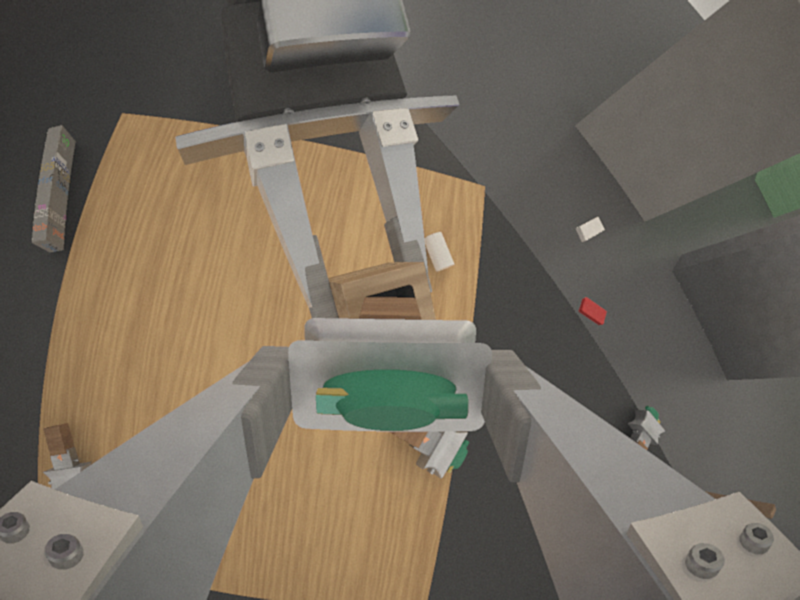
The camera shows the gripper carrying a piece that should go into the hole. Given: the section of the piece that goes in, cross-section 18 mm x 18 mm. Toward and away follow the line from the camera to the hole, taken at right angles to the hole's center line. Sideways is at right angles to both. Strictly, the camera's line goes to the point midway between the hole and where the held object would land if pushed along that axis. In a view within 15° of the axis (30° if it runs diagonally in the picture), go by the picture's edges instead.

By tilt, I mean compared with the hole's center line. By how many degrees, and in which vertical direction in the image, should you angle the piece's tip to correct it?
15° down
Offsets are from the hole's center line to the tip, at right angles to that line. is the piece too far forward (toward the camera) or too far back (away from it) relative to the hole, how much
too far forward, 3.2 mm
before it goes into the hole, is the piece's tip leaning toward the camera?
no
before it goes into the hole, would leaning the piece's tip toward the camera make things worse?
no
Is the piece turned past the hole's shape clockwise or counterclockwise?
clockwise
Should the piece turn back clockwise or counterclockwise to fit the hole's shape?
counterclockwise
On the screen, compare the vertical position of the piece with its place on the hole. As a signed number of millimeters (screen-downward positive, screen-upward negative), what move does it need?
-2.6 mm
